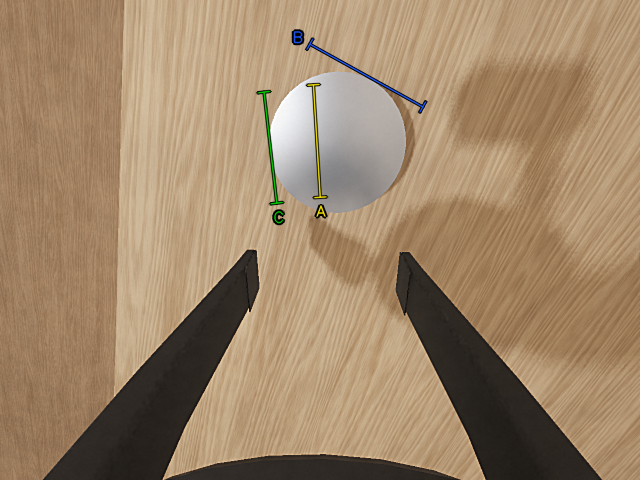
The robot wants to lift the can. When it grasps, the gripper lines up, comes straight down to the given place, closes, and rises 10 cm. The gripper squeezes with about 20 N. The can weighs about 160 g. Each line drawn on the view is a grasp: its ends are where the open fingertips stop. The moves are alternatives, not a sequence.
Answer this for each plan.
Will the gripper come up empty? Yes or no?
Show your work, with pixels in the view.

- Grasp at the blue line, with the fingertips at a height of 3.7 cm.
Open fingertips: (309, 44) and (422, 106)
Way in: clear.
Between the pads: nothing. They close 0.2 cm short of it.
Answer: Yes

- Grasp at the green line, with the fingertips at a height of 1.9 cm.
Open fingertips: (263, 92) and (276, 203)
Way in: clear.
The fingers overlap it by 1.6 cm from their tips.
They meet a corner or a slope.
That's too steep for friction to hold.
Answer: Yes
